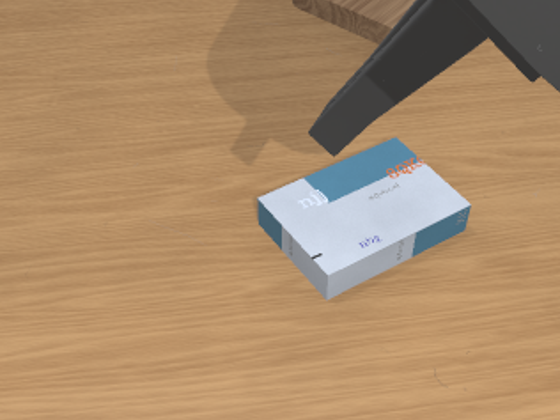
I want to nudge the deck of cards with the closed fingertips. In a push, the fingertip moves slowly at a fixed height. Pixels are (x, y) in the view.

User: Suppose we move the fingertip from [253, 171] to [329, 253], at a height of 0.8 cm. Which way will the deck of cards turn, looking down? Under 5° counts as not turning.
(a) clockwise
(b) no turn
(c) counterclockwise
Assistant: c
